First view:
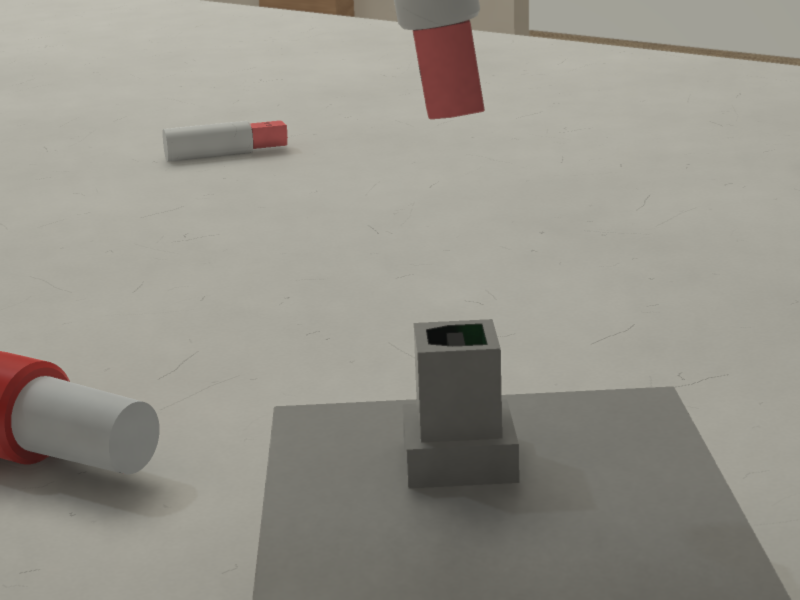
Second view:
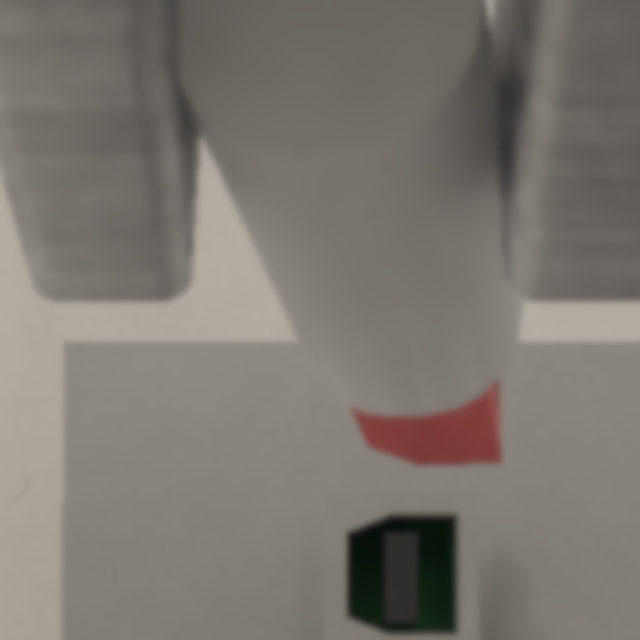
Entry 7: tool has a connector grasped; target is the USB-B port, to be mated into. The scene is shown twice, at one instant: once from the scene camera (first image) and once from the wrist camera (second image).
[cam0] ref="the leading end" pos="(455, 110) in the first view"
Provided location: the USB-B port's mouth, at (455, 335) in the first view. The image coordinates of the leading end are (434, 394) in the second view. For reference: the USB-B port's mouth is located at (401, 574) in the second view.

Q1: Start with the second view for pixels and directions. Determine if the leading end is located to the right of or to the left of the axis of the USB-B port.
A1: right
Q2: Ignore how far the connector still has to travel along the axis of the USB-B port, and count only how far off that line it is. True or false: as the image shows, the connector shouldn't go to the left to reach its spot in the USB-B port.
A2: False
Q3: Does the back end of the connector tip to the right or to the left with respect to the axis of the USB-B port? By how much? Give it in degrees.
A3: 8° left
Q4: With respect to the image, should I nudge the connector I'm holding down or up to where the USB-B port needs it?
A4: down
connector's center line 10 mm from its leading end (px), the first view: (442, 35)
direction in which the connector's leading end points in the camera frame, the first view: [0.18, 0.93, 0.33]
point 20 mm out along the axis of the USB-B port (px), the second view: (411, 496)
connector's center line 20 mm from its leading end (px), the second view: (392, 247)
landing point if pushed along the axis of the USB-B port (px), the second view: (414, 536)
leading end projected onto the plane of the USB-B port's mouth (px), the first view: (461, 328)
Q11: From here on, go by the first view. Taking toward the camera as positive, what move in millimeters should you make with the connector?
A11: 2.8 mm
